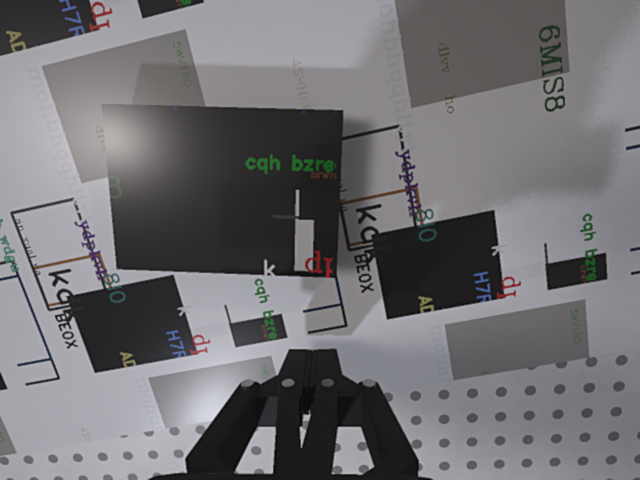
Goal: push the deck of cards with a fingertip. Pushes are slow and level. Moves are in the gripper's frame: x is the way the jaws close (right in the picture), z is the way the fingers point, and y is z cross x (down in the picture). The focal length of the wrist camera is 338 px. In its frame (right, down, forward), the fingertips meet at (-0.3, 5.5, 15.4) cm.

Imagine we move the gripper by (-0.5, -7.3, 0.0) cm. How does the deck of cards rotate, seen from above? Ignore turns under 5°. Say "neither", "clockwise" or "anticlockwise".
anticlockwise

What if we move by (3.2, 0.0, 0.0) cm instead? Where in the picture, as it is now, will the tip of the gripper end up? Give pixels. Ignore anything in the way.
(382, 360)

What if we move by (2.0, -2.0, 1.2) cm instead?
(355, 309)

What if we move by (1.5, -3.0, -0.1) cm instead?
(344, 300)
